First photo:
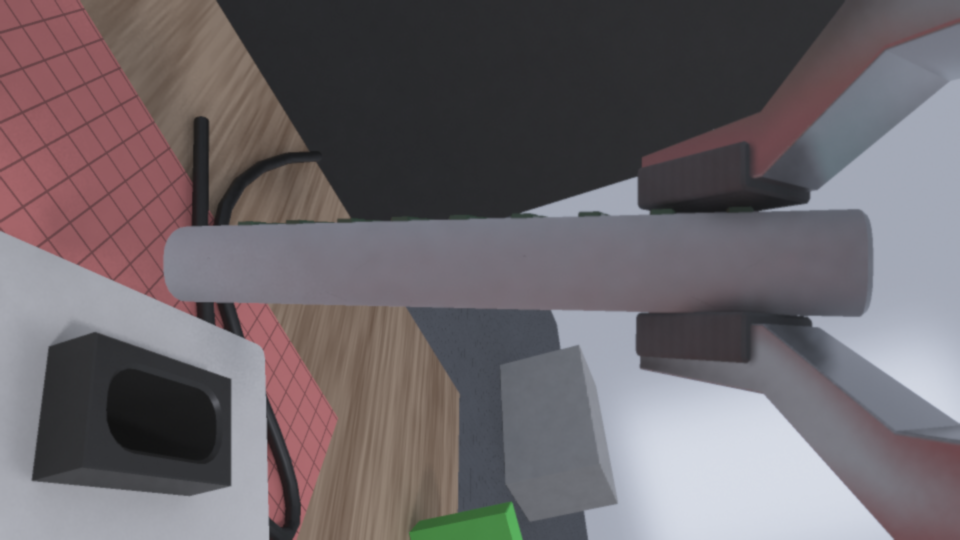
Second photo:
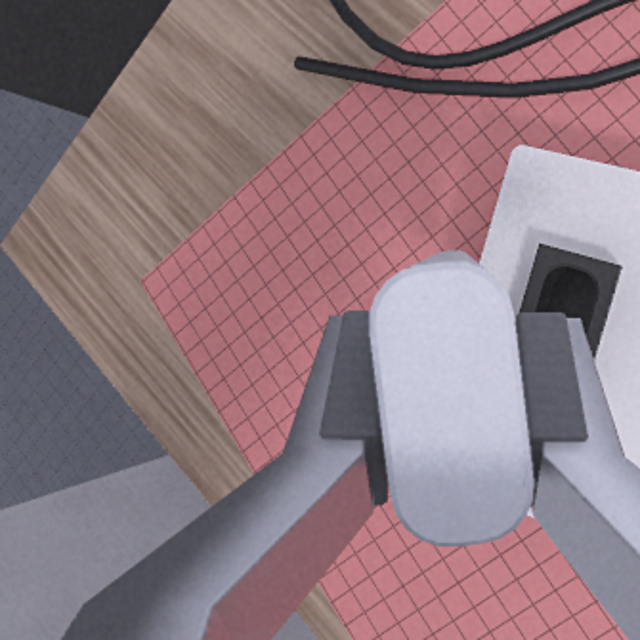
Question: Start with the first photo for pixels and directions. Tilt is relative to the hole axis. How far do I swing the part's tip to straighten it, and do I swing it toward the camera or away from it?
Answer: 8°, toward the camera
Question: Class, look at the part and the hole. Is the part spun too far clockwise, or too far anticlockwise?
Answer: anticlockwise
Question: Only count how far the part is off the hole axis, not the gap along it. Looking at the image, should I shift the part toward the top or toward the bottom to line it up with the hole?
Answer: Shift it toward the bottom of the image.
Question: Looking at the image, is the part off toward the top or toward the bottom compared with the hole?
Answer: It's off toward the top of the image.
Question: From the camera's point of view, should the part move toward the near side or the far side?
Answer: Toward the near side.
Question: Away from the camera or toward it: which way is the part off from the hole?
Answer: away
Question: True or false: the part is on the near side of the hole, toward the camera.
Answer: False
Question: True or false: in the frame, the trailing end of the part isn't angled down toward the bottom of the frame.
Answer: False
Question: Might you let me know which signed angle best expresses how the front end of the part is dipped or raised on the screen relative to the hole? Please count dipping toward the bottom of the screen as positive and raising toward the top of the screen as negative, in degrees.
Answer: -15°
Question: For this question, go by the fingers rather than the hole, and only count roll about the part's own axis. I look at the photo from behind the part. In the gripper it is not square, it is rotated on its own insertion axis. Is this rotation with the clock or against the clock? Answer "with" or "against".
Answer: against
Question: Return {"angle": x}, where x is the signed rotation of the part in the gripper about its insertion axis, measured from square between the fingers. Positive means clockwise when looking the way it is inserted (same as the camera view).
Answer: {"angle": -7}
